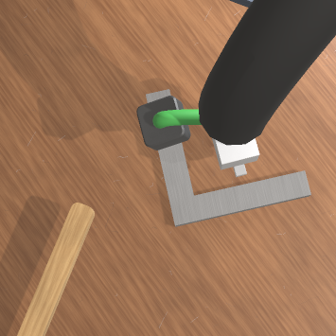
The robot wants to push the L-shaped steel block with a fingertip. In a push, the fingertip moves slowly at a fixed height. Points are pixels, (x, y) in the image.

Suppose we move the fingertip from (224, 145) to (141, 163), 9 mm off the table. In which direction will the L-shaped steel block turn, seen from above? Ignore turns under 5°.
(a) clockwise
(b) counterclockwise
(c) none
b
